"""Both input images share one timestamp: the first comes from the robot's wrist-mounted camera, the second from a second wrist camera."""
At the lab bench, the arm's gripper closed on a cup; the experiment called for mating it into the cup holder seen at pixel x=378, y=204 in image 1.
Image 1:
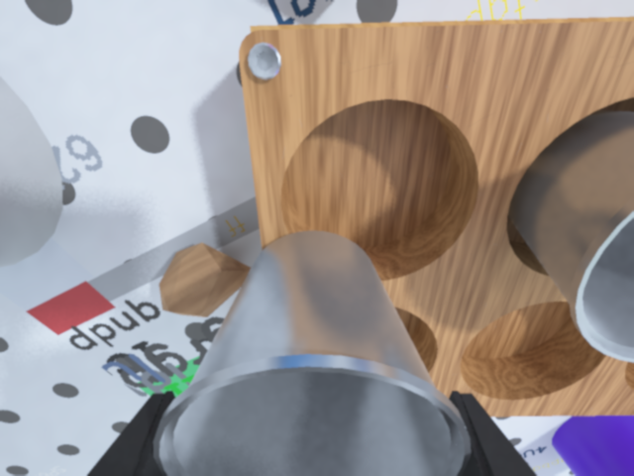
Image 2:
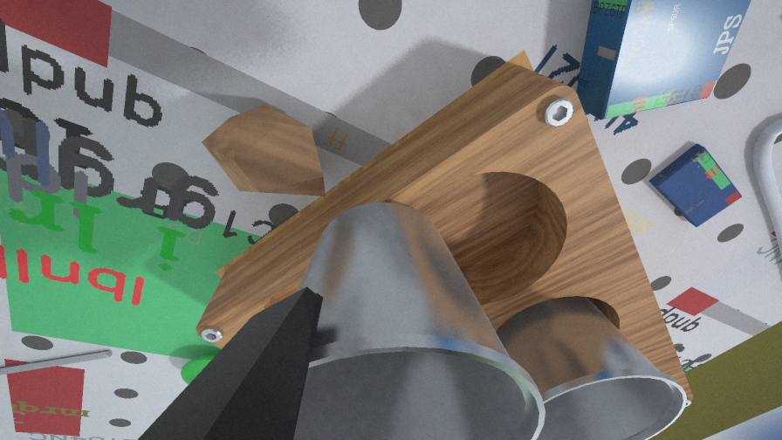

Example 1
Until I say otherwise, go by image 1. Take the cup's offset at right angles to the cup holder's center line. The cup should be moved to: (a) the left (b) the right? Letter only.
b

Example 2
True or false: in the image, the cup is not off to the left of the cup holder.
False

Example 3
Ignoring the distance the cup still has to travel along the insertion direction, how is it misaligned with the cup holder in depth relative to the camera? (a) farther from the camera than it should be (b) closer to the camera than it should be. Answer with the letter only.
a

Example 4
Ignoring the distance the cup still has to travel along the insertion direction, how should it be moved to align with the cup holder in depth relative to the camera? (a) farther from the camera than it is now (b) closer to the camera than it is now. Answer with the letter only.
b
